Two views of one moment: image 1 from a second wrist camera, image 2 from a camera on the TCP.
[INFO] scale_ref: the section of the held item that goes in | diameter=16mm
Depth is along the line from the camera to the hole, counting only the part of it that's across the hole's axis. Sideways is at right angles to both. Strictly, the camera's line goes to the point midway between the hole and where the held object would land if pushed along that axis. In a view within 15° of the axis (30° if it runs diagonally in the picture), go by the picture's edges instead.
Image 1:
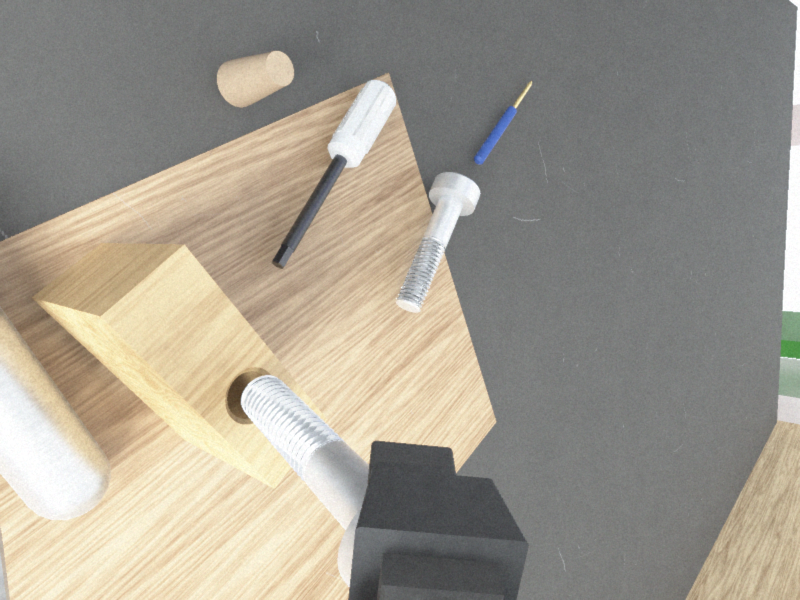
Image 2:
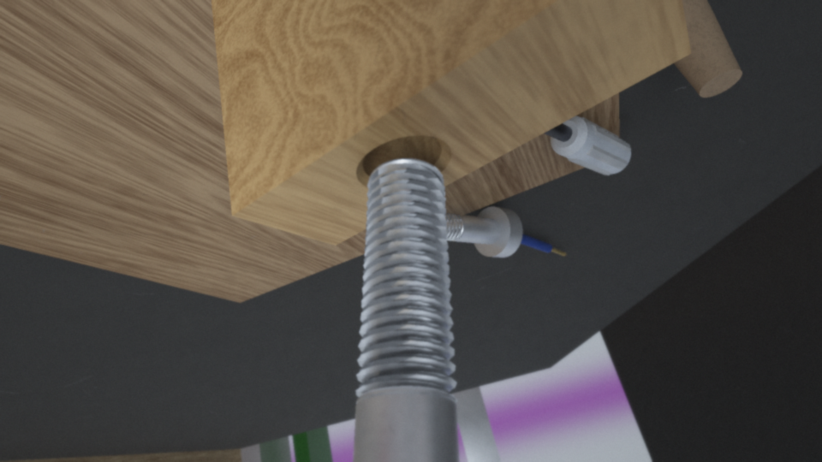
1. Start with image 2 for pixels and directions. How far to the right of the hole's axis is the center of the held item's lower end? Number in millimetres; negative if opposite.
-0.4

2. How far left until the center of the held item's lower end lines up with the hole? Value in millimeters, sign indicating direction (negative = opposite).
-0.4
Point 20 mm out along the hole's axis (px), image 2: [428, 255]
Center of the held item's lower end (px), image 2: [406, 181]
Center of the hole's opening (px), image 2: [404, 165]
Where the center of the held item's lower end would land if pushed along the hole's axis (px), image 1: [258, 393]
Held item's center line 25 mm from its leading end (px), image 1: [296, 431]
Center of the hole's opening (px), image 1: [251, 395]
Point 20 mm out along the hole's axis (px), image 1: [285, 408]
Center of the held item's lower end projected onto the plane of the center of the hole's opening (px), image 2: [404, 173]
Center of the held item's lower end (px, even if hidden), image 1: [262, 395]
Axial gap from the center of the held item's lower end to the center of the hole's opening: 2.1 mm

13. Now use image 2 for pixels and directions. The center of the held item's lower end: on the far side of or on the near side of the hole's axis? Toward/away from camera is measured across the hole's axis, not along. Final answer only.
Far side

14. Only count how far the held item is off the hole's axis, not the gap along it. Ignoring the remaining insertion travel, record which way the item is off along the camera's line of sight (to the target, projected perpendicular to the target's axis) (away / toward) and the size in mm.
Away, 2.8 mm
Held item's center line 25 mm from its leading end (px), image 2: [406, 291]
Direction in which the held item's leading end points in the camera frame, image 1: [-0.60, -0.32, 0.73]

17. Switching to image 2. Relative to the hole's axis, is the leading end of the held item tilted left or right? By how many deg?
12° right

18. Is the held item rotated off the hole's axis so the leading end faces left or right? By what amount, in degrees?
12° right

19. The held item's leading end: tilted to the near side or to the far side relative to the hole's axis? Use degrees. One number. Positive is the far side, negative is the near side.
11

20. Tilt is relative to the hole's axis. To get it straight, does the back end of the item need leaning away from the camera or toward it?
Away from the camera

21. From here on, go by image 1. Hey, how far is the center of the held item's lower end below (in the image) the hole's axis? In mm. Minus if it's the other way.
-1.4
